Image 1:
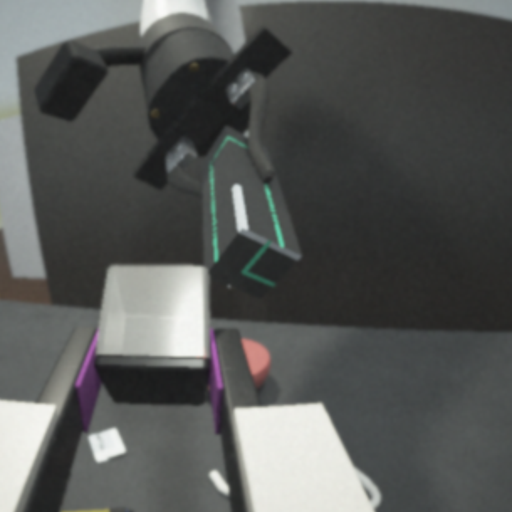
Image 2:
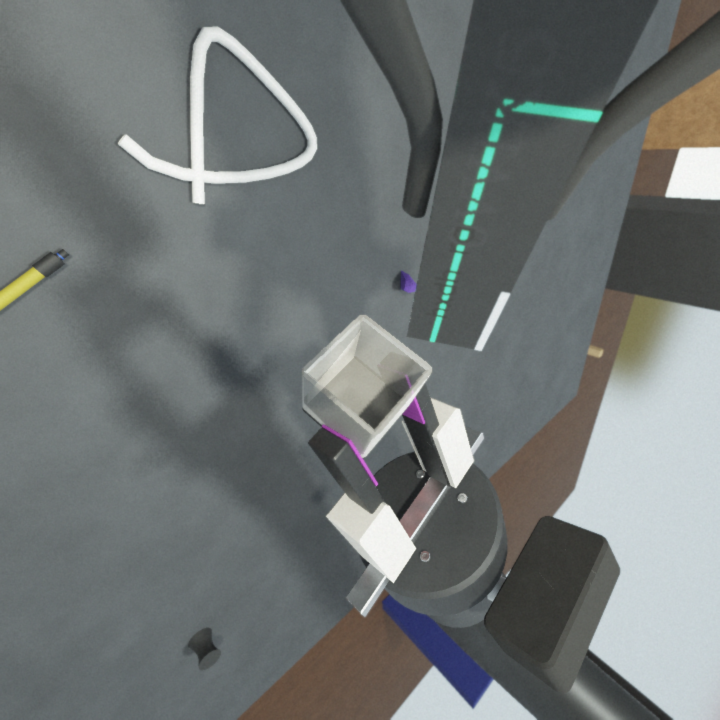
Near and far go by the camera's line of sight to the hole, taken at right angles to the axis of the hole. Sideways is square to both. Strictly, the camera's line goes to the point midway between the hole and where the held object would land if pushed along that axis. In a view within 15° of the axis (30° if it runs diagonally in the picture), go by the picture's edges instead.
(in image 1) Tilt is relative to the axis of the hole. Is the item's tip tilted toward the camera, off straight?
Yes.

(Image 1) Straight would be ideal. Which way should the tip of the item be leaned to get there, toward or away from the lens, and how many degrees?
Away from the lens, 9°

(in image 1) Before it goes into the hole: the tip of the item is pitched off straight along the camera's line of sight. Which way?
Toward the lens

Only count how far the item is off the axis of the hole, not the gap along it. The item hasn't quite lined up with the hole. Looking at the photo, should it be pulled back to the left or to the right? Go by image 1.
It should be pulled back to the left.

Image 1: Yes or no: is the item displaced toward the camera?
Yes

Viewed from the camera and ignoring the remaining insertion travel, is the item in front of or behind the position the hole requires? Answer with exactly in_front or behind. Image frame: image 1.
in_front
